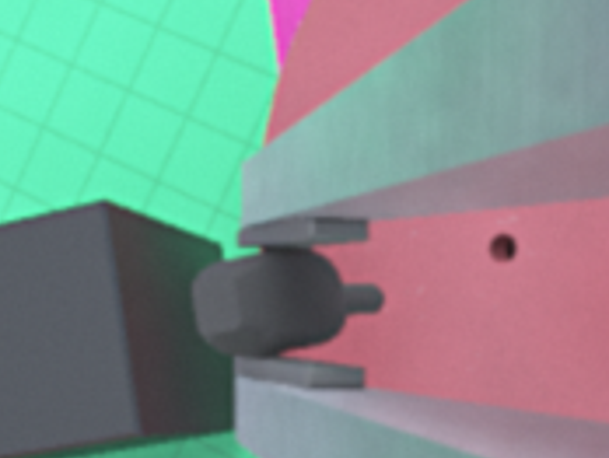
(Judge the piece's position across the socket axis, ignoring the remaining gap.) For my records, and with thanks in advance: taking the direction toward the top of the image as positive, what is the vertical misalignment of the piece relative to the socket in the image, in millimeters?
-7.2 mm

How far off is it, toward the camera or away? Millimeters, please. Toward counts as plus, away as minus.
-2.0 mm

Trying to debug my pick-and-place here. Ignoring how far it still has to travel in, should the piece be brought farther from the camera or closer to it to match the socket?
Closer

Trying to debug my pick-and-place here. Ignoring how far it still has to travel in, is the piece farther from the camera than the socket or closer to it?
Farther

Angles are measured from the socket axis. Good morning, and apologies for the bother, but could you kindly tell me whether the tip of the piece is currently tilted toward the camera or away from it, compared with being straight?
Away

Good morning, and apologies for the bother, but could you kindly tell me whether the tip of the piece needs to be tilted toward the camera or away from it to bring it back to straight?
Toward

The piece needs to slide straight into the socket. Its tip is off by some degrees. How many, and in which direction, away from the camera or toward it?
4 degrees, away from the camera.
